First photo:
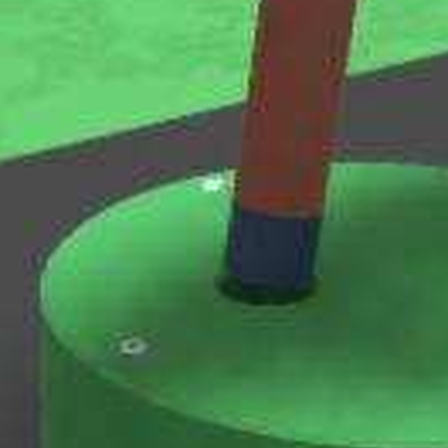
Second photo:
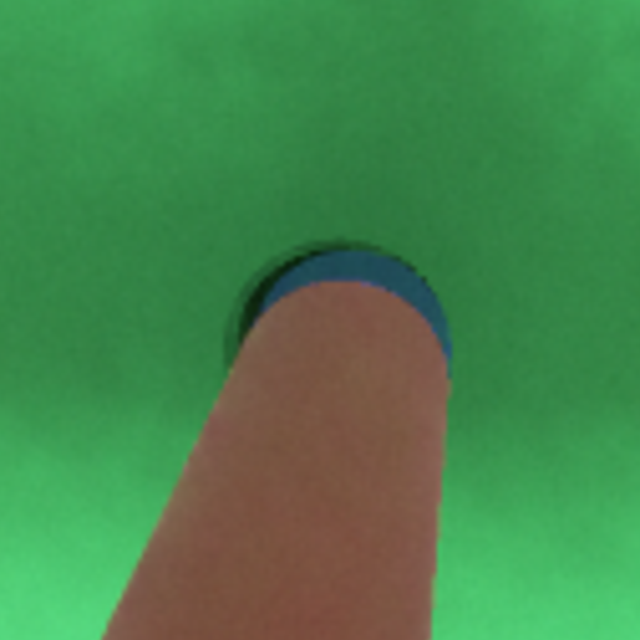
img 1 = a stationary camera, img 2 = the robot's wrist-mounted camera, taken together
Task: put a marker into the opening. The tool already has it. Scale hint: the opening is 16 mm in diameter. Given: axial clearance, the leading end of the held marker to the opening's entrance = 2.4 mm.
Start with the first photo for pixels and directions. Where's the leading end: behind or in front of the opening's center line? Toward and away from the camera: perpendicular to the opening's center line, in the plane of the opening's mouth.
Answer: In front
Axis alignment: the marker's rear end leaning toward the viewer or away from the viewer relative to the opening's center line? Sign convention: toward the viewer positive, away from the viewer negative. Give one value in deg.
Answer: -2
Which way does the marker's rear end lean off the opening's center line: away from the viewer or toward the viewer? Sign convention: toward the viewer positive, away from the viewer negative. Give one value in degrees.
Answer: -2
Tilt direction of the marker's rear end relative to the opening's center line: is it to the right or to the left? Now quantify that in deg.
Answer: Right, 6°
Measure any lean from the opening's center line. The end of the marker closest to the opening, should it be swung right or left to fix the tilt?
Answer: It should be swung right.
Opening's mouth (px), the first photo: (266, 283)
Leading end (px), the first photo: (267, 274)
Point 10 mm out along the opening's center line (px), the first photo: (268, 229)
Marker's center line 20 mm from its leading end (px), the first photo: (284, 162)
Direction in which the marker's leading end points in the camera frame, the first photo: [-0.11, 0.87, 0.49]
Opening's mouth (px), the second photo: (336, 348)
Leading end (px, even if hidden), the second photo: (352, 345)
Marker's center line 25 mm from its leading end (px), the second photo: (331, 424)
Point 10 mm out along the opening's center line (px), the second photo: (339, 385)
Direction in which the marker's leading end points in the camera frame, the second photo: [0.08, 0.04, 1.00]
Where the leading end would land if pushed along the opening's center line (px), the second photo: (351, 336)
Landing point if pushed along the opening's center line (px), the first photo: (266, 287)
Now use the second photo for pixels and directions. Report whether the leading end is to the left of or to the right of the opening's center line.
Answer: Right
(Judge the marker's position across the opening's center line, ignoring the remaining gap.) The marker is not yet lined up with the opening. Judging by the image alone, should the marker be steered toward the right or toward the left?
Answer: Toward the left
